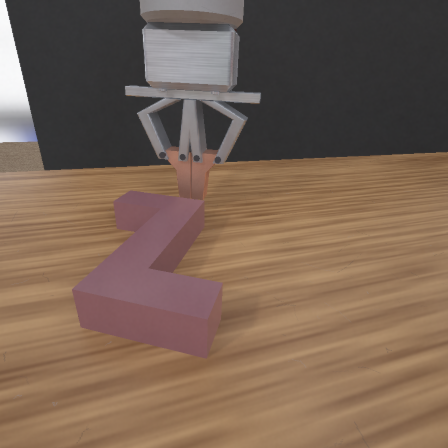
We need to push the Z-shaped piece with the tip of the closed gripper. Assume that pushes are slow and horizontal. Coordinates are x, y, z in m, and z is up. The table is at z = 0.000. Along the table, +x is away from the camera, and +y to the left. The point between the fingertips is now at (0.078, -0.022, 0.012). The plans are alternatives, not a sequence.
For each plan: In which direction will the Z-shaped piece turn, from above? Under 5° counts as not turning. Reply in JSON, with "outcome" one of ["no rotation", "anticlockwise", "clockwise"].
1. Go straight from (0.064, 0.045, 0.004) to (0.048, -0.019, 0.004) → {"outcome": "clockwise"}
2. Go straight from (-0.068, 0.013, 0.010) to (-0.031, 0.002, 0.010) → {"outcome": "no rotation"}
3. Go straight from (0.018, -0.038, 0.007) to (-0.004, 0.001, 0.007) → {"outcome": "anticlockwise"}
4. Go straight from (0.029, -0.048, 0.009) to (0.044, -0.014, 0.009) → {"outcome": "anticlockwise"}
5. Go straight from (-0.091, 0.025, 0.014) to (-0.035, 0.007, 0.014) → {"outcome": "no rotation"}
